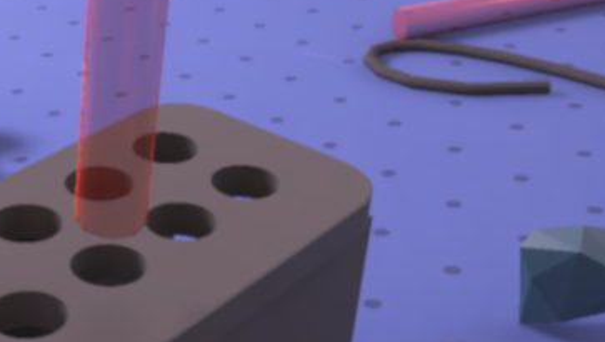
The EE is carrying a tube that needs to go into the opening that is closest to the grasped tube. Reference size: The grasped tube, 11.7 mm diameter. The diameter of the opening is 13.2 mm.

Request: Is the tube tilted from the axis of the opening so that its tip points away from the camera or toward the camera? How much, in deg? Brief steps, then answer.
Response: If it were straight, the tube would be seen about 59° from end-on
It's seen about 58° from end-on
Its tail end leans 59 - 58 = 1° toward the camera, so its tip points away from the camera
Final answer: away, 1°
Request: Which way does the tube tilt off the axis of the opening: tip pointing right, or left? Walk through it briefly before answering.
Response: Tip at [110, 221]
30 mm back along its center line: [124, 48]
If it were straight, that would be at [113, 47]
The difference has a component of 10.3 px right
At about 6.77 px/mm, that's 10.3 / 6.77 = 1.5 mm
Its tail end leans asin(1.5 / 30) = 3° that way, so its tip points left
Final answer: left
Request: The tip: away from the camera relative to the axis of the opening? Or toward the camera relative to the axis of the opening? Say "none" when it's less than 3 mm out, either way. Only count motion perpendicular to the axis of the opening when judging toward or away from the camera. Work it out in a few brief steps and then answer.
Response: Tip at [110, 221], opening at [108, 264]
Gap along the axis ≈ 11.2 mm
Pushed straight in, it lands at [109, 278]
Its miss has a component of 14.0 px toward the camera
Scale that way ≈ 3.3 px/mm
Offset = 14.0 / 3.3 = 4.2 mm
Final answer: toward
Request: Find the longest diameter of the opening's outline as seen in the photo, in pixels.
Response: 77 px
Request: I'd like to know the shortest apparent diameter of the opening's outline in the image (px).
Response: 42 px
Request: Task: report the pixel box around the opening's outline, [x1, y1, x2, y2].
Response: [70, 244, 147, 286]
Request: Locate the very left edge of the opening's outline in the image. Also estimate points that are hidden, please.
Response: [69, 263]
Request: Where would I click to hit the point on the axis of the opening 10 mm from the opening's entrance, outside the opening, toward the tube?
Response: [109, 214]
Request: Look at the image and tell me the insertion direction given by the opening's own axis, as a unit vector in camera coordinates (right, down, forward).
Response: [-0.05, 0.81, 0.59]
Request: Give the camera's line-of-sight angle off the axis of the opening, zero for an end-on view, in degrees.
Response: 57°
